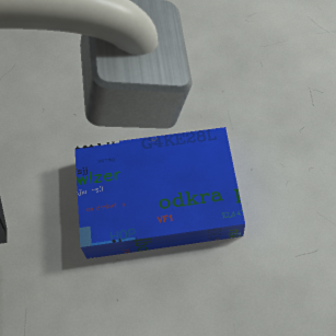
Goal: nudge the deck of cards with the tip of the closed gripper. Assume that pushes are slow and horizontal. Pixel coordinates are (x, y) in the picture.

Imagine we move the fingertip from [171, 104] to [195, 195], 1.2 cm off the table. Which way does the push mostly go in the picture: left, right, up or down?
down

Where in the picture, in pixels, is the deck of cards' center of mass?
[158, 191]

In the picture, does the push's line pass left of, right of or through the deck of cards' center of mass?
Right of it

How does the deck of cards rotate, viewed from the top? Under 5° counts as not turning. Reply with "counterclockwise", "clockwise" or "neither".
clockwise
